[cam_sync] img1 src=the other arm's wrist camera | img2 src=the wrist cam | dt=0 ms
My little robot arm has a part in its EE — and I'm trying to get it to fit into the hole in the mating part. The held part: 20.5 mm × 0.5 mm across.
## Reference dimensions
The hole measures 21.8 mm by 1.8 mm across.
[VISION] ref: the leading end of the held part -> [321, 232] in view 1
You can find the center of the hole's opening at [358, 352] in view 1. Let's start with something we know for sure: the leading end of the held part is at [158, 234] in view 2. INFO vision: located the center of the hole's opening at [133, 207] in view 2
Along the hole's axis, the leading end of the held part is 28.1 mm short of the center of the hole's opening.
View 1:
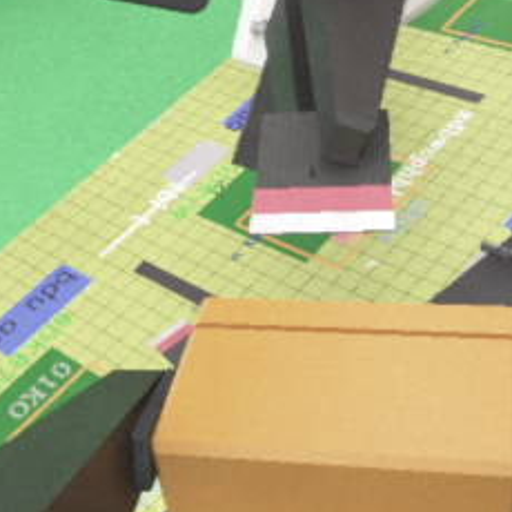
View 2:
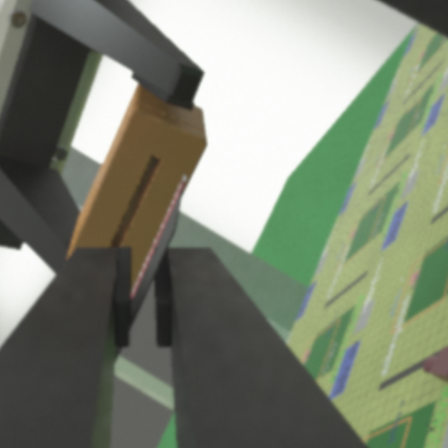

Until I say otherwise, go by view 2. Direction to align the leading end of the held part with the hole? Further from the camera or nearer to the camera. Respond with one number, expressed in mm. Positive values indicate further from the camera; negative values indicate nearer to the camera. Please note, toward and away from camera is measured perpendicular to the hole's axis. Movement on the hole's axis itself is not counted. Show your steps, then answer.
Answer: View 2: leading end at [158, 234], hole at [133, 207]
View 1: leading end at [321, 232], hole at [358, 352]
Let g be the gap along the axis, d the offset away from view 2's camera, and s the offset to the right in view 2
s ≈ 4.8 mm
In view 2 it looks 3.8 mm out along the axis: 0.38 g + 0.92 d - 0.04 s = 3.8
In view 1 it looks 16.0 mm out along the axis: 0.66 g - 0.13 d - 0.74 s = 16.0
Solving: g = 28.2 mm, d = -7.3 mm
Answer: 7.3
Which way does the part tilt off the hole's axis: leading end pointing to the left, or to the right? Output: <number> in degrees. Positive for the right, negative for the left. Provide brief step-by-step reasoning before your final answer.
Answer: Leading end at [158, 234]
30 mm back along its center line: [140, 304]
If it were straight, that would be at [154, 336]
The difference has a component of 16.8 px to the left
At about 8.35 px/mm, that's 16.8 / 8.35 = 2.0 mm
Its tail end leans asin(2.0 / 30) = 4° that way, so its leading end points to the right
Answer: 4
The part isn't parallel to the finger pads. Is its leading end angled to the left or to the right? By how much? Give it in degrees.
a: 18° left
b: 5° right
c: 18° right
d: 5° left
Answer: b
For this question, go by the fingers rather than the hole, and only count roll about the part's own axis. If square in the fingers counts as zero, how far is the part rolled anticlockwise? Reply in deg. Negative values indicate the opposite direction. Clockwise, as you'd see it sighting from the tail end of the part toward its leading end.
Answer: -23
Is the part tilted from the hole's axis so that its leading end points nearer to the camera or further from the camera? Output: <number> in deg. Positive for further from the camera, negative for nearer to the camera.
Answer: 8
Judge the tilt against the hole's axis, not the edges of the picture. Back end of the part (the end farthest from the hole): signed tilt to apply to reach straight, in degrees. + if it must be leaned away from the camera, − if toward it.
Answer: 8°
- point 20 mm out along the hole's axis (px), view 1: [374, 254]
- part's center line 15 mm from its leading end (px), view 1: [323, 168]
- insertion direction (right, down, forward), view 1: [-0.18, 0.67, -0.72]
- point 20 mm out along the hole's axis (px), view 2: [128, 251]
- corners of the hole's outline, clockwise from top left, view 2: [152, 156], [161, 160], [116, 254], [107, 251]
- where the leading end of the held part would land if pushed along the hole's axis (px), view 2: [161, 174]
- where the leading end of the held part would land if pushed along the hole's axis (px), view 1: [289, 363]
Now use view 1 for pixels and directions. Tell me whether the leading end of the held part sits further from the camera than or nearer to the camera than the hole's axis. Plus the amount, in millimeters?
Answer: further, 3.8 mm
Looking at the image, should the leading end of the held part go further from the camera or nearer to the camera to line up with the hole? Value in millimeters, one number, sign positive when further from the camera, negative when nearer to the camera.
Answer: -3.8
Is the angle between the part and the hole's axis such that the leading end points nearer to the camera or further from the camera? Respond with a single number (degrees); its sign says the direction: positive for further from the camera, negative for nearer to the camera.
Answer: 5
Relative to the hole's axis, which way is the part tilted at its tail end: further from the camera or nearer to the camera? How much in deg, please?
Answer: nearer, 5°
